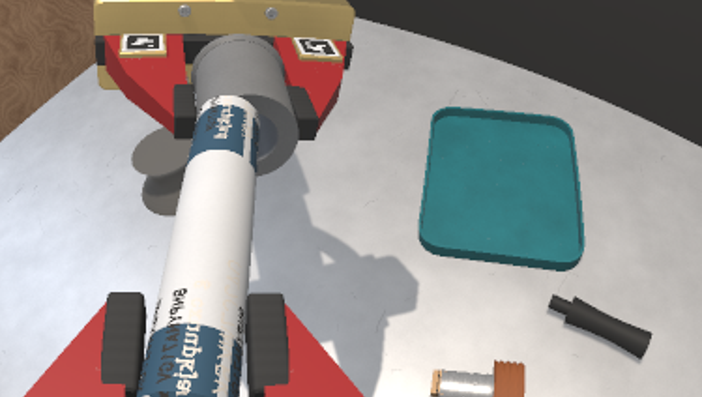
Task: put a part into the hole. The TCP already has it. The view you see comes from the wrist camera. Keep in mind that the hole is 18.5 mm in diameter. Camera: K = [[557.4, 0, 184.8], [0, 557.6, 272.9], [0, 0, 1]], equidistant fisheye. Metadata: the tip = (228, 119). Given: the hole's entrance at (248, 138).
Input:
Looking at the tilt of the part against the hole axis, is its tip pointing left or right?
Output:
Right
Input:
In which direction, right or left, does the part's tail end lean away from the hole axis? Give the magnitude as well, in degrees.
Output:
Left, 8°
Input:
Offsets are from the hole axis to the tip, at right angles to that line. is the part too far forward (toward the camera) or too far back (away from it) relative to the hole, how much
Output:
too far forward, 8.4 mm
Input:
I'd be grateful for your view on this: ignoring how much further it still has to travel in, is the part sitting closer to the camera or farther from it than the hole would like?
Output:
closer
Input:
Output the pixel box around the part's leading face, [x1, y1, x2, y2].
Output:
[202, 96, 255, 141]
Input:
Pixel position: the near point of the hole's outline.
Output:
(245, 113)
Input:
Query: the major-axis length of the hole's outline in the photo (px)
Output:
61 px
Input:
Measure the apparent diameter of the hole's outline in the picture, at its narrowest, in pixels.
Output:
49 px
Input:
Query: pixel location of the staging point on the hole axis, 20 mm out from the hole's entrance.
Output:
(254, 179)
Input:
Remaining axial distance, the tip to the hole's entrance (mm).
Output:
1.2 mm
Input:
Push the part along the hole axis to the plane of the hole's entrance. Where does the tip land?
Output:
(228, 117)
